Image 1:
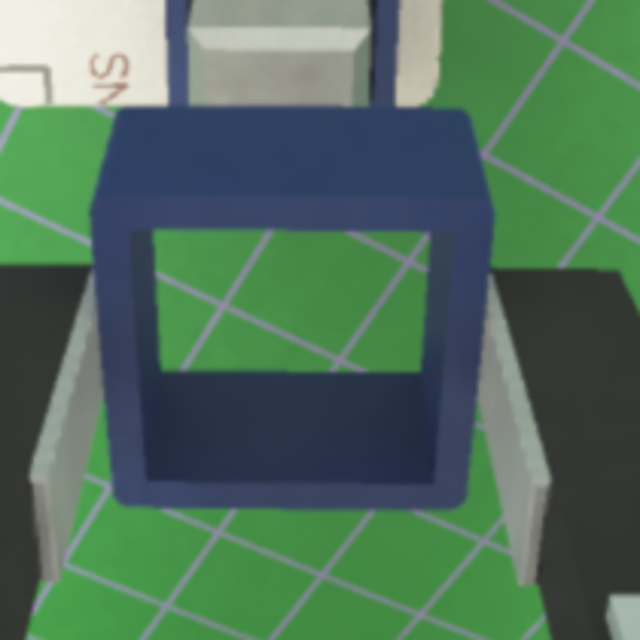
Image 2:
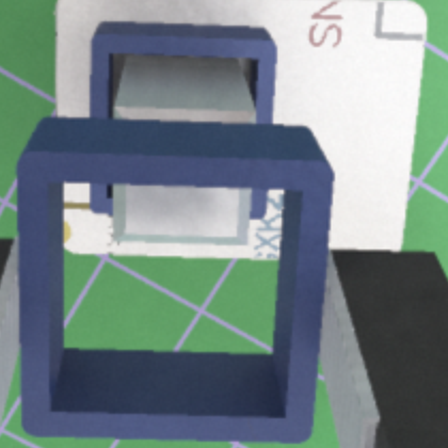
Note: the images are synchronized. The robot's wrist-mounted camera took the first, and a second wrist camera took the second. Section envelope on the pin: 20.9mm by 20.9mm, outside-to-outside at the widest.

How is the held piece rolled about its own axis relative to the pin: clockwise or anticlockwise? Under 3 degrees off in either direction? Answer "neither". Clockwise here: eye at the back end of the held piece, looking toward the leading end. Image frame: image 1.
neither

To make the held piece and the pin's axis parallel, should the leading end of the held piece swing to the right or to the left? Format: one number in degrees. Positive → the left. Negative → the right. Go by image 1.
0.0

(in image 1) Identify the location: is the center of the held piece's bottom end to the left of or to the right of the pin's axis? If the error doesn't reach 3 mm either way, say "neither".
neither
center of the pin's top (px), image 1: [278, 117]
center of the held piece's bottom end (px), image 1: [291, 259]
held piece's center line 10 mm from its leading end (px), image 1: [291, 316]
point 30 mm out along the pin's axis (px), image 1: [274, 245]
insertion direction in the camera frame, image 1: [-0.01, -0.55, 0.84]
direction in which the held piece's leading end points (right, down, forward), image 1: [-0.01, -0.56, 0.83]
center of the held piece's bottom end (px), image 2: [171, 252]
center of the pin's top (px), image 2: [183, 181]
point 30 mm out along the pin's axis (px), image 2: [185, 246]
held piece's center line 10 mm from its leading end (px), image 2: [171, 280]
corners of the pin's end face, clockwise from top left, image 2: [127, 123], [242, 127], [236, 237], [125, 233]
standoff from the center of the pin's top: 0.0326 m
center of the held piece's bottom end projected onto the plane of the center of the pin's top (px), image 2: [171, 180]
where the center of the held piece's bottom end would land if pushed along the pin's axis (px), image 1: [293, 117]

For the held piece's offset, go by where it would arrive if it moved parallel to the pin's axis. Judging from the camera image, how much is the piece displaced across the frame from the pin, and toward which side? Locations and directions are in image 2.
1.7 mm toward the left
